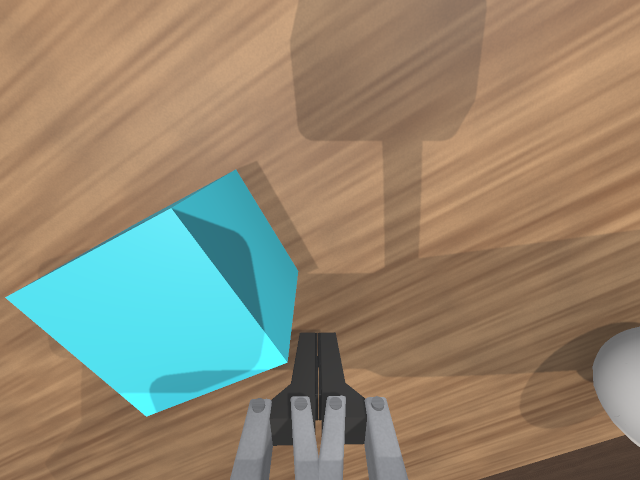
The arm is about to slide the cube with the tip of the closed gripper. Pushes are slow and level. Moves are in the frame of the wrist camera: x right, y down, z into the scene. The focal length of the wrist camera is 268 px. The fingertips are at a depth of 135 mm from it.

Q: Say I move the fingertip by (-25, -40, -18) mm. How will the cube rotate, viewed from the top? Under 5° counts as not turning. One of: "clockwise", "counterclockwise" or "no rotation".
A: counterclockwise
